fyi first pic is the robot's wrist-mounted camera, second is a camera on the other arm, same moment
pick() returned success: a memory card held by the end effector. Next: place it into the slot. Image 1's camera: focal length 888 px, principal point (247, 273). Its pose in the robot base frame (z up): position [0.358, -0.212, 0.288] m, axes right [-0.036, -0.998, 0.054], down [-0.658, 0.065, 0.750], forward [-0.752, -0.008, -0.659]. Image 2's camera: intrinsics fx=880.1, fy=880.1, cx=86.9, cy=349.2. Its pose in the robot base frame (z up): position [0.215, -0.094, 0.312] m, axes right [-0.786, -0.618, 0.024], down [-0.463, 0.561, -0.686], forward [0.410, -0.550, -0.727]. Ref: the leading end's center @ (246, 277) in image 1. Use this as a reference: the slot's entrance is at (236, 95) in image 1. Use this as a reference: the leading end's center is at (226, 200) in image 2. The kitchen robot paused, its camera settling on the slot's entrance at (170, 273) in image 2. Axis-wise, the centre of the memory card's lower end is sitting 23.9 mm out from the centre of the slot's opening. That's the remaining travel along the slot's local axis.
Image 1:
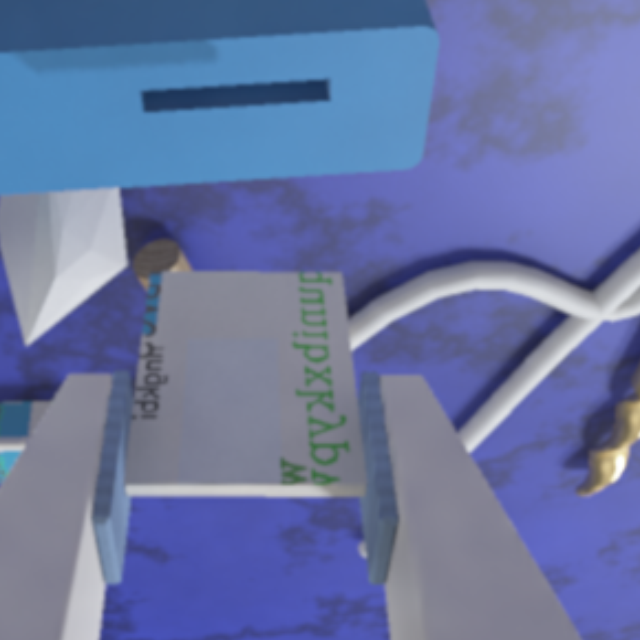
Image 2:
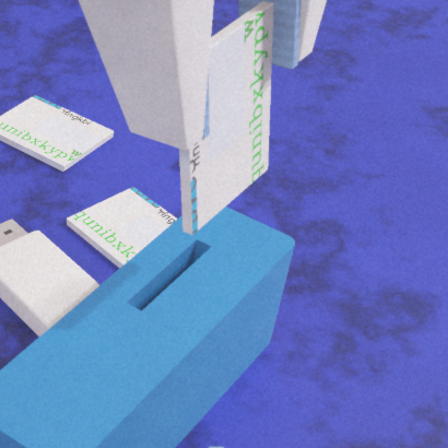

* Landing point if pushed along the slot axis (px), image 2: (210, 295)
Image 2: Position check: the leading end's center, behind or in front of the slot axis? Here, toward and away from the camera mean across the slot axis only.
In front
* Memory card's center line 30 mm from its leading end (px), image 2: (226, 43)
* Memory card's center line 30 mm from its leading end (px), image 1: (245, 474)
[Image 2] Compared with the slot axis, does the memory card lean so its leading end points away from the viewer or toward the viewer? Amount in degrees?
Toward, 1.1°
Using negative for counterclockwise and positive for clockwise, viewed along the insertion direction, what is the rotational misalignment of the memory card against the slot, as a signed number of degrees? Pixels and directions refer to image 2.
+2.5°
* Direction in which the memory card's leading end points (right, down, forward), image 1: [0.00, -0.66, 0.75]
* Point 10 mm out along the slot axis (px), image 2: (175, 235)
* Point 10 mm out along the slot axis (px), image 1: (240, 144)
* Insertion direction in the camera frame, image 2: [-0.02, 0.69, 0.73]
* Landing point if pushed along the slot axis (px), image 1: (237, 152)
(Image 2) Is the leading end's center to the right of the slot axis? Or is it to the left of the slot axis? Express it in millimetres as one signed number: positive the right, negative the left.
8.7
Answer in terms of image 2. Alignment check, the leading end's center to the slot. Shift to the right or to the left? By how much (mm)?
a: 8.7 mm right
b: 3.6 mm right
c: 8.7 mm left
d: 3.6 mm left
c
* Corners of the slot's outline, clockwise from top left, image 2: (126, 302), (196, 239), (211, 246), (141, 311)
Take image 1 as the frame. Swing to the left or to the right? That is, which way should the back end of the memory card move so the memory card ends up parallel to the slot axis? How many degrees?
Right, 2.8°
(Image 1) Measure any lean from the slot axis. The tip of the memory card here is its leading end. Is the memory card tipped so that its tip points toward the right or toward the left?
Its tip points toward the right.
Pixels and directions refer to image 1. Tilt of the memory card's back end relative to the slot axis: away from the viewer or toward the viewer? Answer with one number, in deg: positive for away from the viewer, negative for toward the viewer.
-7.7
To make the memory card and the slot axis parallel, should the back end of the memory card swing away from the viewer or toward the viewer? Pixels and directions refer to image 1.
Away
